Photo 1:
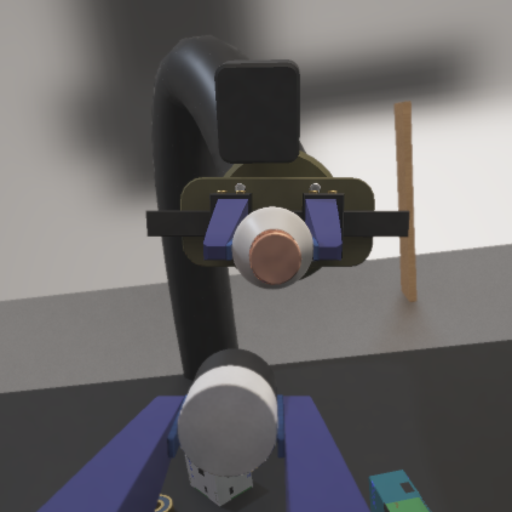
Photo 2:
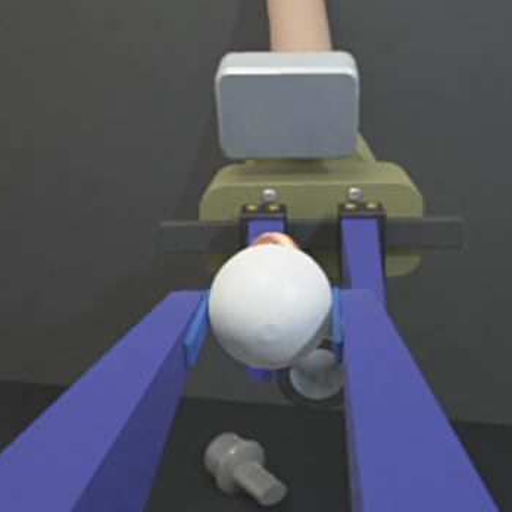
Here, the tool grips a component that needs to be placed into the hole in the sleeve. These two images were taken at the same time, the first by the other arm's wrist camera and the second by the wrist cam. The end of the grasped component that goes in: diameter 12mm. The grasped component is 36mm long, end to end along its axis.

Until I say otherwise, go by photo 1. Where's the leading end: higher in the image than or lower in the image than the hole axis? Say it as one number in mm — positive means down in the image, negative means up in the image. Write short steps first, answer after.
Leading end at (275, 258), hole at (235, 387)
Gap along the axis ≈ 3.1 mm
Pushed straight in, it lands at (275, 260)
Its miss has a component of 127.2 px up in the image
Scale that way ≈ 4.37 px/mm
Offset = 127.2 / 4.37 = 29.1 mm
Answer: -29.1
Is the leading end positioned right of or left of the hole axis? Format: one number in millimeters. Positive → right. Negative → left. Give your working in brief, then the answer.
Leading end at (275, 258), hole at (235, 387)
Gap along the axis ≈ 3.1 mm
Pushed straight in, it lands at (275, 260)
Its miss has a component of 41.1 px right
Scale that way ≈ 4.49 px/mm
Offset = 41.1 / 4.49 = 9.2 mm
Answer: 9.2
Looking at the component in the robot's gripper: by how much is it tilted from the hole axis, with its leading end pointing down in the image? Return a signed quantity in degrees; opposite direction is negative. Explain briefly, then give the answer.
Leading end at (275, 258)
30 mm back along its center line: (272, 247)
If it were straight, that would be at (275, 245)
The difference has a component of 1.3 px down in the image
At about 3.69 px/mm, that's 1.3 / 3.69 = 0.4 mm
Its rear end leans asin(0.4 / 30) = 1° that way, so its leading end points up in the image
Answer: -1
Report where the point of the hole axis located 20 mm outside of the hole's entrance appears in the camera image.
(240, 362)
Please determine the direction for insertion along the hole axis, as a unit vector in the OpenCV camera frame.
[0.00, 0.25, -0.97]
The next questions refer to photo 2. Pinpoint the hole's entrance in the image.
(318, 374)
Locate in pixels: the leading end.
(273, 258)
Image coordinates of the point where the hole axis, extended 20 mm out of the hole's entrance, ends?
(320, 422)
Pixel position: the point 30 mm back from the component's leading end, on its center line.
(270, 316)
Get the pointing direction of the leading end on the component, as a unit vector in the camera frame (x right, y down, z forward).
[-0.06, -0.27, 0.96]
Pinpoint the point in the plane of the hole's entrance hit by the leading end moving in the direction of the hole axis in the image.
(274, 254)
